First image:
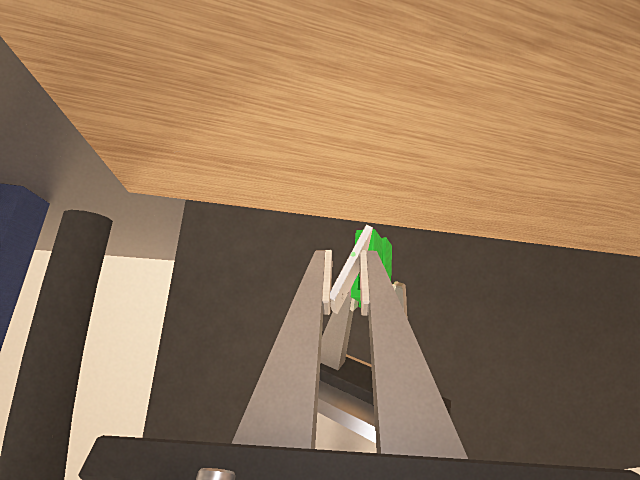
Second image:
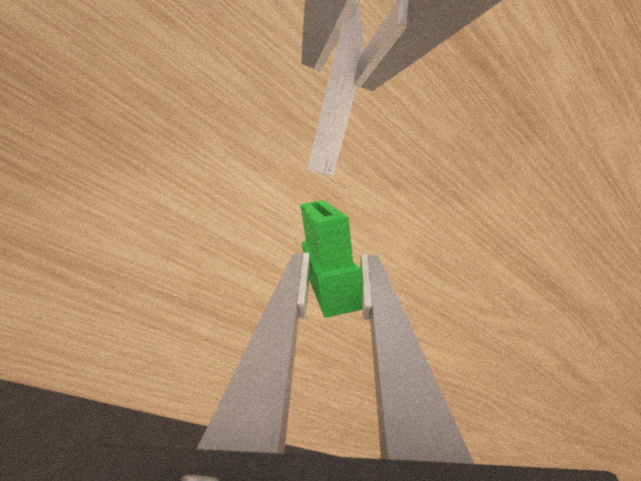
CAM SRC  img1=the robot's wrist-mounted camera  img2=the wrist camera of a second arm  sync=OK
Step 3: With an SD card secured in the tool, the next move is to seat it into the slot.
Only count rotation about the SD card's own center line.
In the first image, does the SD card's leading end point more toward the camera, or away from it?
Away
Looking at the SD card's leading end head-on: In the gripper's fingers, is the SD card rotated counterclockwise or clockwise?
Counterclockwise
